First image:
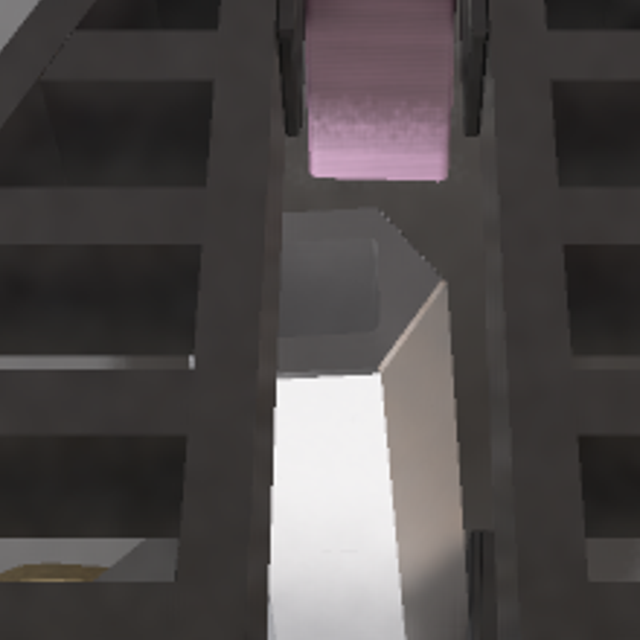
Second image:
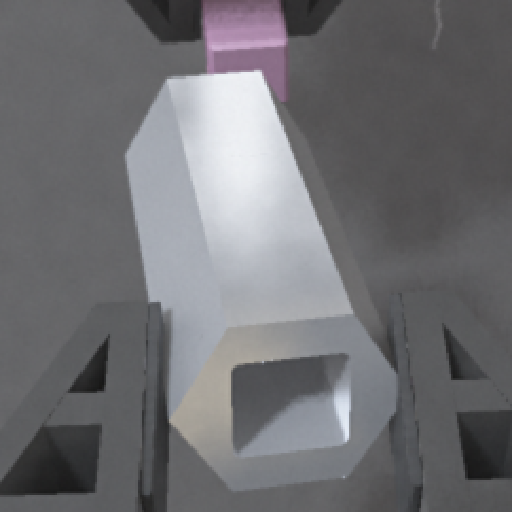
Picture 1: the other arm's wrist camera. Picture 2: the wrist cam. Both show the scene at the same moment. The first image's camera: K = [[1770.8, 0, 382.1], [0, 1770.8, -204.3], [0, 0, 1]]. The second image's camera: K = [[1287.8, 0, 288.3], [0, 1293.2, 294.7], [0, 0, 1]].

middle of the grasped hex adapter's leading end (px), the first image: (312, 286)
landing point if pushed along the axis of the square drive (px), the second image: (207, 62)

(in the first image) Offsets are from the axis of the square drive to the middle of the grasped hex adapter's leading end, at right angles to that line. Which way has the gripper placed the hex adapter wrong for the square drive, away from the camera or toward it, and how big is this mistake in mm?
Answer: Toward the camera, 2.3 mm.
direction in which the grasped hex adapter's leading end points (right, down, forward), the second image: [-0.18, -0.57, 0.80]
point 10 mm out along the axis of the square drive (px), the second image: (257, 131)
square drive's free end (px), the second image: (249, 77)

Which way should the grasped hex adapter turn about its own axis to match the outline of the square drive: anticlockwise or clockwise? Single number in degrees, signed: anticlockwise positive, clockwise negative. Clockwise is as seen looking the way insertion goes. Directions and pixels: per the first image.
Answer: 2.7

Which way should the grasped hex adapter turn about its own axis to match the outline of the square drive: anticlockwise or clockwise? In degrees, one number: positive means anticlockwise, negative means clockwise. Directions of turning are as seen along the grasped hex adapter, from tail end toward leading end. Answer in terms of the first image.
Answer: 2.7
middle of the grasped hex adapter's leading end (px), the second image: (216, 146)
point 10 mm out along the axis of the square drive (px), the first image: (380, 217)
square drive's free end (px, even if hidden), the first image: (380, 130)

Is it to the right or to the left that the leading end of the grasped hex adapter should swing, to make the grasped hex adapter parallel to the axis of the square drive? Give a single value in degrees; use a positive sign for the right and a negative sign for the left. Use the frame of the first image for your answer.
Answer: 3.9

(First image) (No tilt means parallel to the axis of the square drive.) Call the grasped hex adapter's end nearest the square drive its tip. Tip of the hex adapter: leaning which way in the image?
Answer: Left
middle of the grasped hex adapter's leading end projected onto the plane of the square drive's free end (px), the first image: (308, 158)
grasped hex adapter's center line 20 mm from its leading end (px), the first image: (334, 474)
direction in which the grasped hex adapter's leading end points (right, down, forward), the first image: [-0.07, -0.88, -0.47]
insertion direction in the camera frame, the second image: [-0.11, -0.73, 0.68]
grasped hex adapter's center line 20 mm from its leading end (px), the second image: (244, 243)

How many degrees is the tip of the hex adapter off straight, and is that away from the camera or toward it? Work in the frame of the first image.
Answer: 12.0°, away from the camera

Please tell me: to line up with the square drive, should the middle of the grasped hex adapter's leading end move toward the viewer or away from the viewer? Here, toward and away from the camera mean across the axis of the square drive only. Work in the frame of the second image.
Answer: away
